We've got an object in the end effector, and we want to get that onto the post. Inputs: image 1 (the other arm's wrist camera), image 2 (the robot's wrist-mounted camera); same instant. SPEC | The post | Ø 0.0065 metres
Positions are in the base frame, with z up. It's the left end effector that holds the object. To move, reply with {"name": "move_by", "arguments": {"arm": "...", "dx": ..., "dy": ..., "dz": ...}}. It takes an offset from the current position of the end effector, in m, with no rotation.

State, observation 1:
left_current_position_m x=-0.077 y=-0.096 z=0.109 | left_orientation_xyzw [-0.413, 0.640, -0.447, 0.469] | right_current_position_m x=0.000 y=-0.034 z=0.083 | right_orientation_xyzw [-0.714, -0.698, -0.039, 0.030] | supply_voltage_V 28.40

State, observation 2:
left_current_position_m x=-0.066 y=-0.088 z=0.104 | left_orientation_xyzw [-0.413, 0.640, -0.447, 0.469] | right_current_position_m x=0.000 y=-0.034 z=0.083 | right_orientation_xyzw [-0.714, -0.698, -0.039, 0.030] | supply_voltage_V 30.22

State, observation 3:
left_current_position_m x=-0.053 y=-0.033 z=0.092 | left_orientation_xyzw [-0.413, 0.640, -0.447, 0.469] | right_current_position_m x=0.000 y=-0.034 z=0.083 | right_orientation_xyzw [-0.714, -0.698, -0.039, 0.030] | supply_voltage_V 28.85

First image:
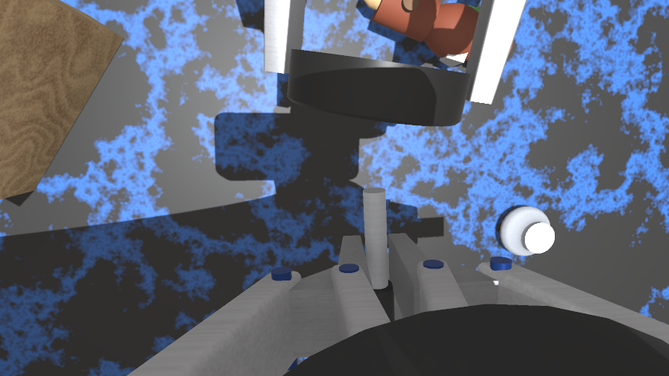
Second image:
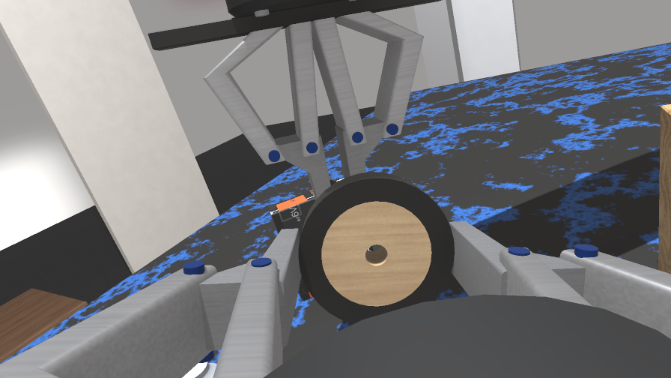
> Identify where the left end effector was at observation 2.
x=-0.066 y=-0.088 z=0.104
